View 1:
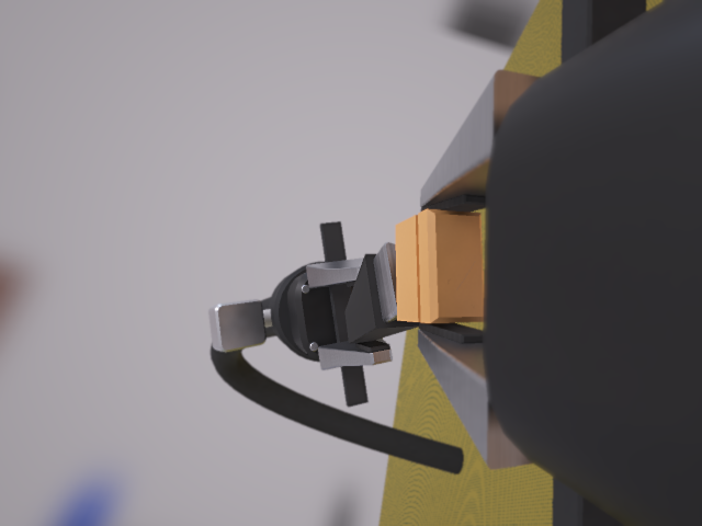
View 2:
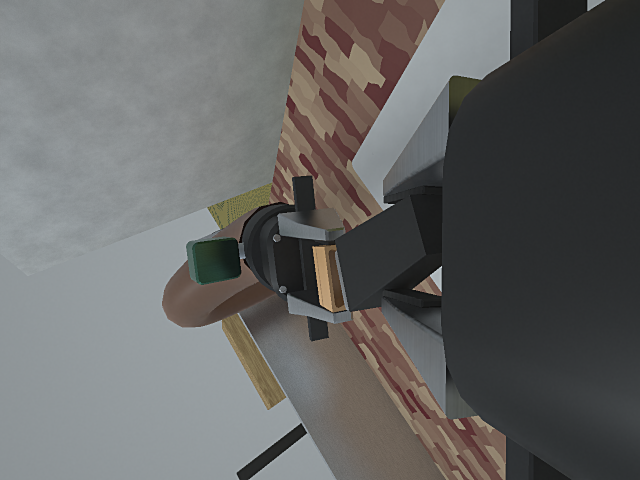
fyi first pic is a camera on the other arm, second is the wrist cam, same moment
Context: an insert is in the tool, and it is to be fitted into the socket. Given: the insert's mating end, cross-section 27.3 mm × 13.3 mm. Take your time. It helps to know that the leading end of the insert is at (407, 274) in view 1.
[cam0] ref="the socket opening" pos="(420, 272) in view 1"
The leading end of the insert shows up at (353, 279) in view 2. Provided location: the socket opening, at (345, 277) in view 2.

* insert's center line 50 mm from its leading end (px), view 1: (367, 315)
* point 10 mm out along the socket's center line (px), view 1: (407, 274)
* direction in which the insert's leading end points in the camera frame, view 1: [0.25, -0.40, -0.88]
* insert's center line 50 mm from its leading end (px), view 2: (402, 244)
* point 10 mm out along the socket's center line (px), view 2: (353, 279)
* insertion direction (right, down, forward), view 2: [-0.27, 0.00, 0.96]
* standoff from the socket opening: 9.9 mm
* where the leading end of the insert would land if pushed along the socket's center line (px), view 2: (345, 277)
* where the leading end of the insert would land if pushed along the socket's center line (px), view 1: (420, 272)
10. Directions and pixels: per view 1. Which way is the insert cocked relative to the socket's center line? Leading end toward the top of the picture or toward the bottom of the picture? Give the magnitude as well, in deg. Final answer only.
up, 18°
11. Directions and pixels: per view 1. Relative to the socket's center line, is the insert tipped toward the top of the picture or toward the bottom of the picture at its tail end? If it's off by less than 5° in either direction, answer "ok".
down
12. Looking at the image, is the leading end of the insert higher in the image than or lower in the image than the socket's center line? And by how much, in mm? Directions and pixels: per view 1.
0.0 mm
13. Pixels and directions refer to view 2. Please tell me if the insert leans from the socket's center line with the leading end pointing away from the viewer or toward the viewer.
away
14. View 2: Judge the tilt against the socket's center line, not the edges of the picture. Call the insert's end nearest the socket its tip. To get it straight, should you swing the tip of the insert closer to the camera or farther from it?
closer
